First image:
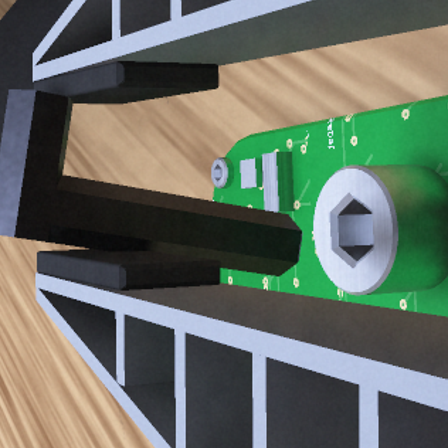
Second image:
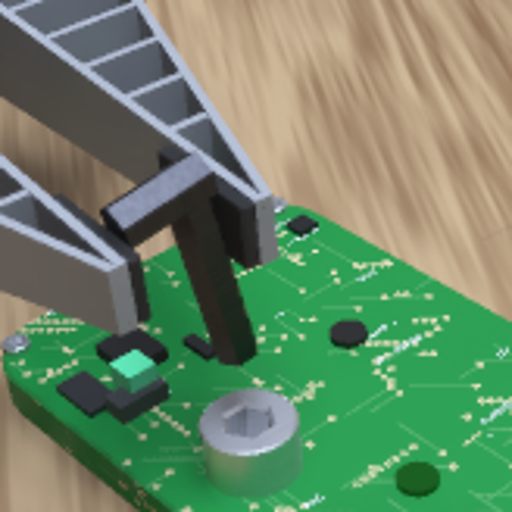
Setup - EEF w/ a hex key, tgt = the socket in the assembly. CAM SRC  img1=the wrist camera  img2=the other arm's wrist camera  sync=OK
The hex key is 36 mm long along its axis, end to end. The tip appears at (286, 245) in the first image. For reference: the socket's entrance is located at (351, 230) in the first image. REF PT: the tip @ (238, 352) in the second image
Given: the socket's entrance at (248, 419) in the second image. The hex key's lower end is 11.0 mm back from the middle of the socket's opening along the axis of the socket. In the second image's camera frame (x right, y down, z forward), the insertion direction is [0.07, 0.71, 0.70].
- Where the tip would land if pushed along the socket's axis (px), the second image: (245, 407)
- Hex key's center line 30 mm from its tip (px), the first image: (43, 206)
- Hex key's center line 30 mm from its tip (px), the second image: (186, 198)

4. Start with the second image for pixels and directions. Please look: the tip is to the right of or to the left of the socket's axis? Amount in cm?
Left, 0.02 cm
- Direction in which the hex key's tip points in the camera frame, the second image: [0.20, 0.62, 0.76]

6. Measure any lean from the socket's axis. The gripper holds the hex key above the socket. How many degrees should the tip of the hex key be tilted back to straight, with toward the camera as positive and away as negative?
+6°
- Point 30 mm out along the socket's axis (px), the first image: (125, 239)
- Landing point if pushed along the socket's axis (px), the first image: (365, 242)

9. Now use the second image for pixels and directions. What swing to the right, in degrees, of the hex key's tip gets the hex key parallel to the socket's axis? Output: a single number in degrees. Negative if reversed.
-8

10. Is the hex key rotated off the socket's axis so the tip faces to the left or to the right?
Right
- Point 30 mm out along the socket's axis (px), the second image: (227, 258)

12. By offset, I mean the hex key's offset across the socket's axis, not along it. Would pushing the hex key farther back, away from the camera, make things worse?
Yes

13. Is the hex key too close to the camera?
No.

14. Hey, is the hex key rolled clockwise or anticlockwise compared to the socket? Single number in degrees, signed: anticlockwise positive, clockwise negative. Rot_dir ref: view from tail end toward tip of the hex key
-4
